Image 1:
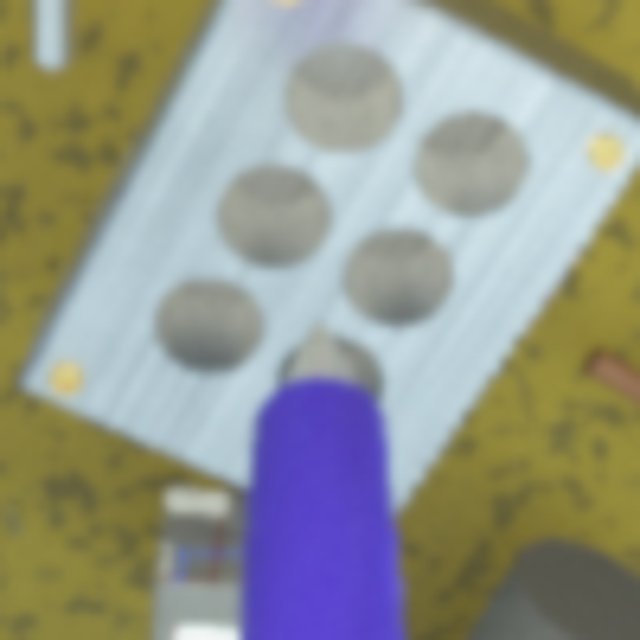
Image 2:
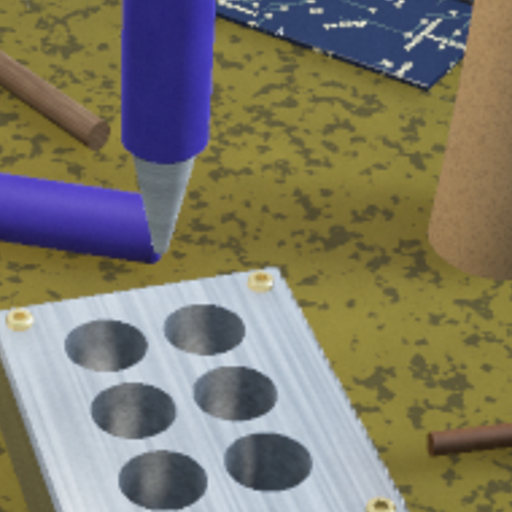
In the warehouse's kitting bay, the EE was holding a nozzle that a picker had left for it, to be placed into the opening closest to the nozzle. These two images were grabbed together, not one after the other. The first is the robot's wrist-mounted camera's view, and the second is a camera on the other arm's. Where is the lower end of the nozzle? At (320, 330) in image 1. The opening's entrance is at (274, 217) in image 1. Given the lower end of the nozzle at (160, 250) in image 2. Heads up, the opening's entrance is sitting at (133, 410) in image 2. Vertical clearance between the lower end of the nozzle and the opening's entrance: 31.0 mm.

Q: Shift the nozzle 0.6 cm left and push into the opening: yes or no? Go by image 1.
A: Yes. It's already straight, so go ahead.
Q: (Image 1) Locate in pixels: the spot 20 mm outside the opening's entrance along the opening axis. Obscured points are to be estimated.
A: (269, 288)
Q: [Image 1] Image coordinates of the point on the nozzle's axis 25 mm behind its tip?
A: (320, 453)
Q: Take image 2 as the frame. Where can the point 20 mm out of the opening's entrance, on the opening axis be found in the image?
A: (135, 319)
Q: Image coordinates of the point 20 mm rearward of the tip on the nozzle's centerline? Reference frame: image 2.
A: (164, 145)
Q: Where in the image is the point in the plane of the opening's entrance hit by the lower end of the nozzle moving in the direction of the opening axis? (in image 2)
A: (156, 394)
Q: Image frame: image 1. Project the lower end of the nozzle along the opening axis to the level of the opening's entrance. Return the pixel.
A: (320, 214)
